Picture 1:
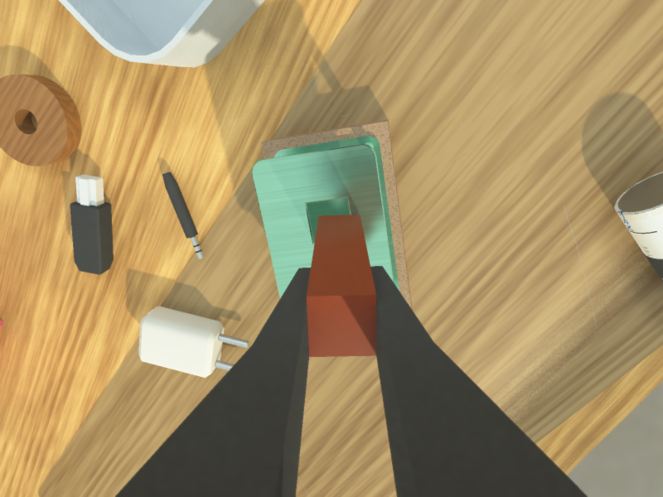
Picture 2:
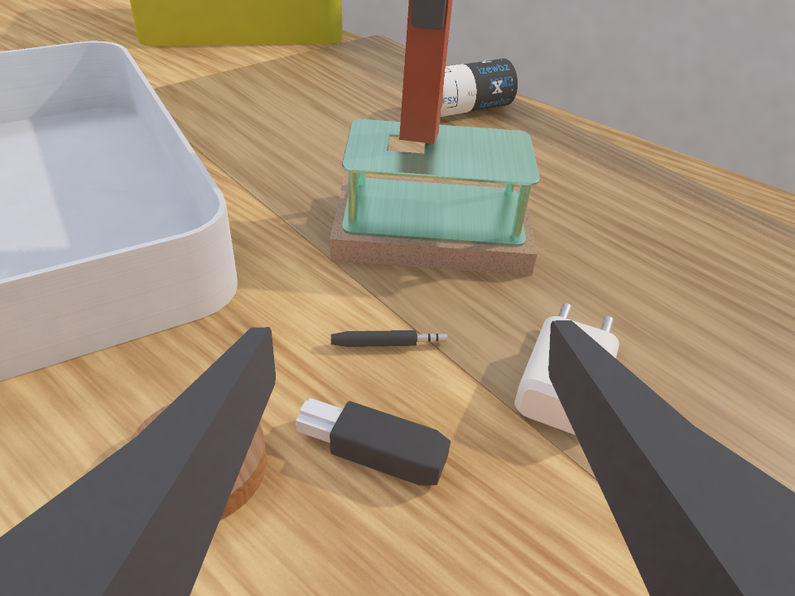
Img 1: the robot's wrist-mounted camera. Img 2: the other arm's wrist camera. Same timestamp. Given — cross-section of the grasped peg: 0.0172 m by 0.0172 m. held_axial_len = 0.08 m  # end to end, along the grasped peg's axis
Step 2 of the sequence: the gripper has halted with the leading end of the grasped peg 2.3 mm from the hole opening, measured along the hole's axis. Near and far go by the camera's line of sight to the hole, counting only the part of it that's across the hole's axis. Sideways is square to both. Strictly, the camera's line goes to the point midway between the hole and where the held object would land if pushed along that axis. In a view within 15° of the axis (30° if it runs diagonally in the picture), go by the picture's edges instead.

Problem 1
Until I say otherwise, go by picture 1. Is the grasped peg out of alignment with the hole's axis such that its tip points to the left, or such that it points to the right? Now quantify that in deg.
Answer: Left, 7°
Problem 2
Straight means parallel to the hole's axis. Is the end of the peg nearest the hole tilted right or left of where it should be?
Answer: left
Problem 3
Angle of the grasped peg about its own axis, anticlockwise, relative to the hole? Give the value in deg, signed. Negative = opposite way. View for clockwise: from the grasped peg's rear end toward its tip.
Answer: -8
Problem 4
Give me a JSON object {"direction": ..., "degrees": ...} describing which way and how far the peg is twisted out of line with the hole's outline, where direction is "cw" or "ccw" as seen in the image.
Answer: {"direction": "cw", "degrees": 8}
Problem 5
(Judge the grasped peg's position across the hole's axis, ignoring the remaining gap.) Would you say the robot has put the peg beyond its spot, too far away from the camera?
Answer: Yes
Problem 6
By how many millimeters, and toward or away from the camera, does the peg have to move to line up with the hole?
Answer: 2.9 mm toward the camera.
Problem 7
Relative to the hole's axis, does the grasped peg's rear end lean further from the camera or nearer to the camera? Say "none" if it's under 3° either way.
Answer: Nearer
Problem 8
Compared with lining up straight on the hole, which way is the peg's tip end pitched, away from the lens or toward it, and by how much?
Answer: Away from the lens, 4°
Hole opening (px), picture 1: (329, 221)
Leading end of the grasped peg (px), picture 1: (339, 234)
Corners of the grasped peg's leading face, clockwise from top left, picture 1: (318, 215), (360, 214), (360, 253), (320, 254)
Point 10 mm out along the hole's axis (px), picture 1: (326, 227)
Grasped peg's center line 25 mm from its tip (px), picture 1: (340, 254)
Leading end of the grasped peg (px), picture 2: (419, 136)
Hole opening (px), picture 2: (406, 142)
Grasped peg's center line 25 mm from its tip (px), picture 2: (423, 85)
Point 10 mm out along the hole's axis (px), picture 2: (408, 124)
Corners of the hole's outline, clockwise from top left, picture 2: (390, 133), (425, 135), (424, 152), (387, 150)
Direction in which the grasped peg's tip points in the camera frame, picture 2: [-0.07, 0.83, 0.56]
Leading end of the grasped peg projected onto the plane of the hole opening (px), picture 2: (418, 140)
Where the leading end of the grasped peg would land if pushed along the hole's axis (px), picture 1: (340, 233)
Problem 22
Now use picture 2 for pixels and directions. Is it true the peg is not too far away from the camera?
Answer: No
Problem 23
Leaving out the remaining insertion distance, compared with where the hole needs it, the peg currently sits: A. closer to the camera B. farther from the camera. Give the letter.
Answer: B
